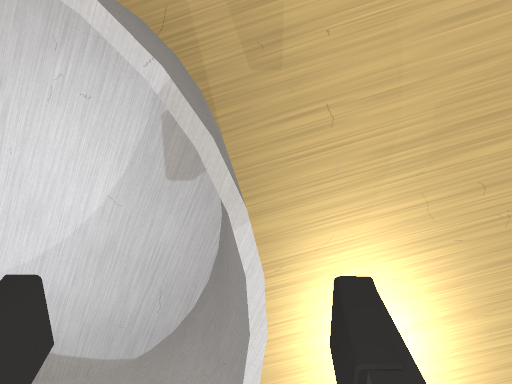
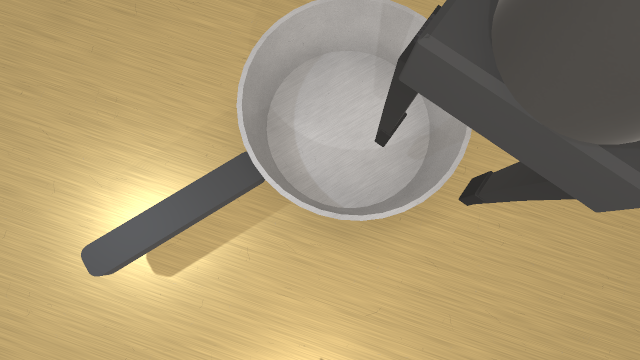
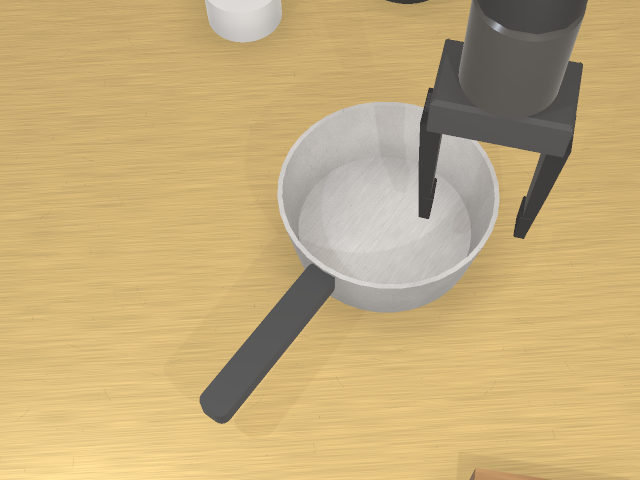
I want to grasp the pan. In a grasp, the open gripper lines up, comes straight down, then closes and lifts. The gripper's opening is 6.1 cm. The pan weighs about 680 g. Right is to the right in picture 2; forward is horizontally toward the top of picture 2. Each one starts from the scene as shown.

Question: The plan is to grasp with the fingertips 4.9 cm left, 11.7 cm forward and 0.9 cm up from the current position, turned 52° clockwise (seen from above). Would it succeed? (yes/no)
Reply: no

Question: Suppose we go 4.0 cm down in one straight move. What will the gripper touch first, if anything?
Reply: Nothing

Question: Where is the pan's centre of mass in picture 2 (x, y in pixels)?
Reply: (342, 124)

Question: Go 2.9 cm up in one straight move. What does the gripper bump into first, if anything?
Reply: Nothing

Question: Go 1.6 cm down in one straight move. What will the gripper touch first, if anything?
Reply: Nothing
